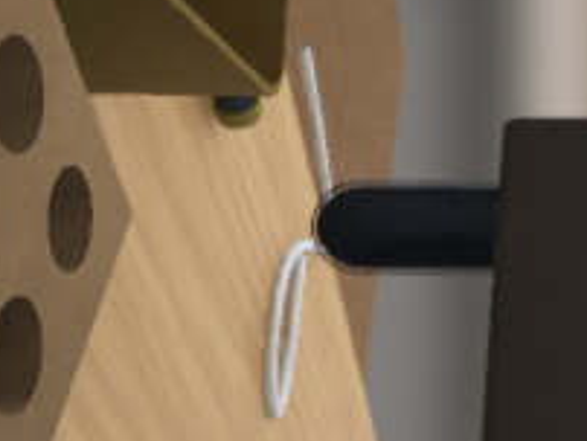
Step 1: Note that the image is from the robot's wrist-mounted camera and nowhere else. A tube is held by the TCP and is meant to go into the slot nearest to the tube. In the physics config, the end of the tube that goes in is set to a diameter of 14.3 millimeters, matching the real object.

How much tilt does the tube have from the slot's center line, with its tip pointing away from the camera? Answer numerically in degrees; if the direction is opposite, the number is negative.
0

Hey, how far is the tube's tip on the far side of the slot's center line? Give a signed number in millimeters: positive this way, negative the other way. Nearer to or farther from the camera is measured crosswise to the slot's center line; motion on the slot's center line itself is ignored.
1

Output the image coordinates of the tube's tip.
(312, 226)

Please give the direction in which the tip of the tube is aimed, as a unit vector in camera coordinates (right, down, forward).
[-1.00, -0.01, -0.02]

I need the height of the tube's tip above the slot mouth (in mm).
36 mm

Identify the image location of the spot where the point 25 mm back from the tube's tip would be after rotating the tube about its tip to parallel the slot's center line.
(479, 228)

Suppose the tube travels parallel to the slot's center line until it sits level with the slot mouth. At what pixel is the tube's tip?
(72, 224)

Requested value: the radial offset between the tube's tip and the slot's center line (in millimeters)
1 mm
